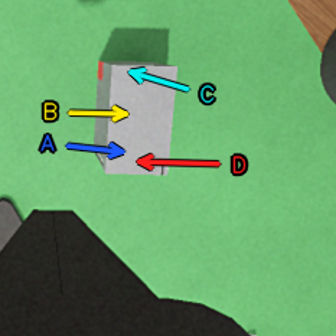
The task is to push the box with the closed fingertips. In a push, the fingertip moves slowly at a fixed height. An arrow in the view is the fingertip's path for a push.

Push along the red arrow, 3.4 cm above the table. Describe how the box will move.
It slides, and turns clockwise by about 25° (seen from above).
